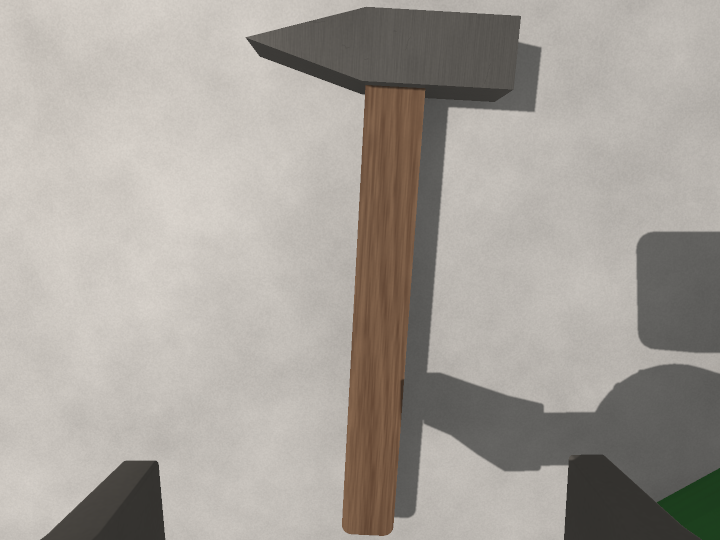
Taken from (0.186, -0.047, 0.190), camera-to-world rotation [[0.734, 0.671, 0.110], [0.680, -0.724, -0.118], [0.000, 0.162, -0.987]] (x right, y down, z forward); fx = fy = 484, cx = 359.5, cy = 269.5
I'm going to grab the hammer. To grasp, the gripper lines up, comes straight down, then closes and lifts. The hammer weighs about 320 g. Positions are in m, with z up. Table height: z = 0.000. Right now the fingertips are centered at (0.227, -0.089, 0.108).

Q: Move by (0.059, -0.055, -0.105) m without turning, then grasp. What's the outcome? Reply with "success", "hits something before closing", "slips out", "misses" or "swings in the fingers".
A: swings in the fingers
